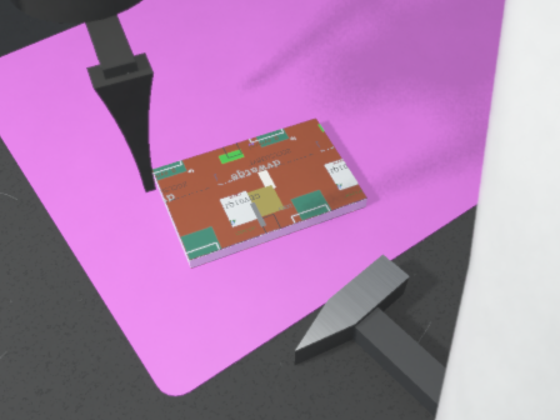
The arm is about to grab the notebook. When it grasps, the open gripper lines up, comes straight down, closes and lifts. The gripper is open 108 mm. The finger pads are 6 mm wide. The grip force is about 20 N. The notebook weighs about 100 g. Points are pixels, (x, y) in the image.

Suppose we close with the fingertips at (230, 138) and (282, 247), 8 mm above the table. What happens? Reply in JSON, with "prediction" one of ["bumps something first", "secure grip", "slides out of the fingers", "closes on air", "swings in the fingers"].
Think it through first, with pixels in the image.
Way in: clear.
The fingers overlap it by 4 mm from their tips.
Width at the pads: 85 mm
Once gripped, the pads press on it head-on.
Weight: about 100 g
Center of mass: (257, 188), 4 mm horizontally from the middle of where it's gripped
The pads can hold that.
Answer: {"prediction": "secure grip"}
